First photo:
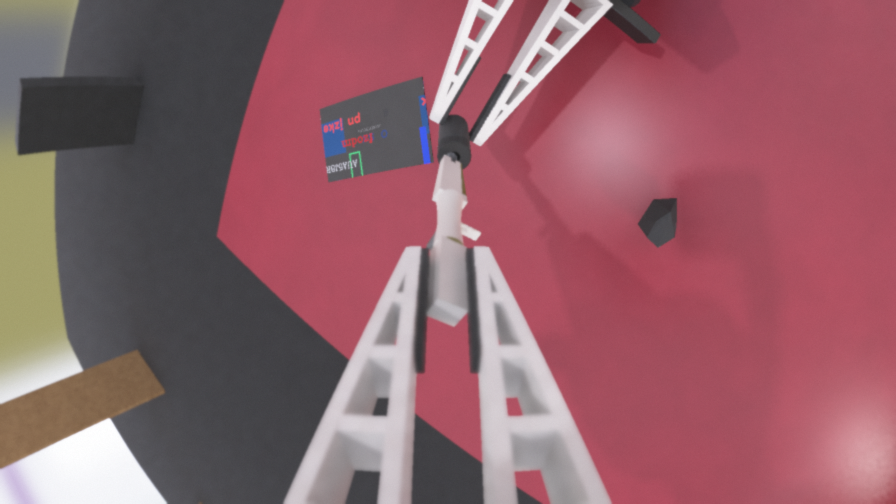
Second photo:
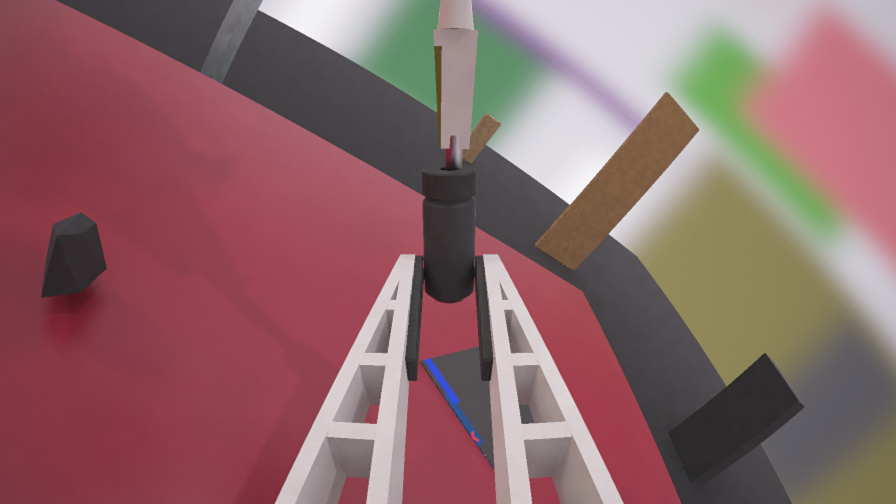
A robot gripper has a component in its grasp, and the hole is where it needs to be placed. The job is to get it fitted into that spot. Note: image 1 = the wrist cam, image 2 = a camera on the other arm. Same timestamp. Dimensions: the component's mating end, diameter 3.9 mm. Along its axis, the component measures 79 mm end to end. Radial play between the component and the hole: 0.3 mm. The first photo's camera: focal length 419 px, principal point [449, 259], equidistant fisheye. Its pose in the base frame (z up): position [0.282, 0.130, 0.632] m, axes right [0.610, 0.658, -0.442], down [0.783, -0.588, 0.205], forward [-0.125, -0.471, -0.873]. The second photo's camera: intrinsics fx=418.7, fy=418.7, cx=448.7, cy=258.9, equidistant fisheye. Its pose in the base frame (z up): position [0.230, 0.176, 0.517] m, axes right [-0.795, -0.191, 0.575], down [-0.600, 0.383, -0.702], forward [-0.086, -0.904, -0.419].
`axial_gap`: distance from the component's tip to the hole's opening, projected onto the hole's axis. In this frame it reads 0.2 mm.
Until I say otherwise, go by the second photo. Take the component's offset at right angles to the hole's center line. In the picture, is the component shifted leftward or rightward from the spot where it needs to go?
It's shifted rightward.

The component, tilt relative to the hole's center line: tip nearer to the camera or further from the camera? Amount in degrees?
1° nearer
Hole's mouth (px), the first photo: [454, 157]
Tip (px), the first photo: [451, 157]
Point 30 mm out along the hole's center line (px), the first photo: [455, 197]
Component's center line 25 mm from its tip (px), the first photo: [450, 190]
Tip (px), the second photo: [453, 167]
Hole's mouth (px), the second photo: [449, 168]
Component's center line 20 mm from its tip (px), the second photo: [454, 81]
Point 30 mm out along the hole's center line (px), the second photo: [449, 39]
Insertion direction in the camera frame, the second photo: [0.00, 0.92, 0.39]
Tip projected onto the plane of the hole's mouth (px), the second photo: [453, 168]
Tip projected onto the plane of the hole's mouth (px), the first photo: [451, 156]

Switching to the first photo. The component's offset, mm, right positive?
-1.2 mm

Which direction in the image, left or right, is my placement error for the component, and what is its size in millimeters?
Left, 1.2 mm
